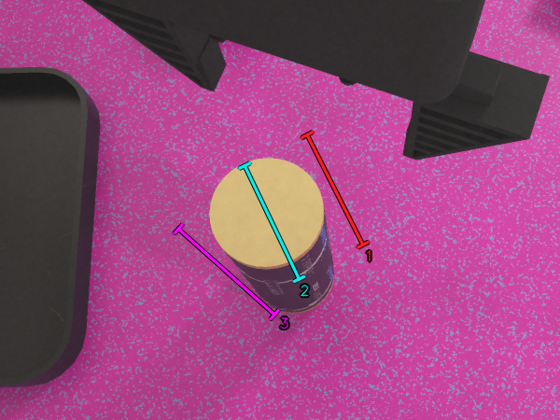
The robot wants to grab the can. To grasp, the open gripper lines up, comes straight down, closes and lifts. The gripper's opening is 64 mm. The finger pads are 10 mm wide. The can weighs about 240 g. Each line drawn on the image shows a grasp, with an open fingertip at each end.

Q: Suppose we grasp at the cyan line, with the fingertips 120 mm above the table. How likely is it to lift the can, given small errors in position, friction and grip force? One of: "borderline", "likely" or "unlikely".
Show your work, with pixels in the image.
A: Open fingertips: (244, 165) and (299, 279)
Way in: clear.
The fingers overlap it by 14 mm from their tips.
Width at the pads: 52 mm
Once gripped, the pads press on it head-on.
Weight: about 240 g
Center of mass: (282, 248), 1 mm horizontally from the middle of where it's gripped
The pads can hold that.
Answer: likely
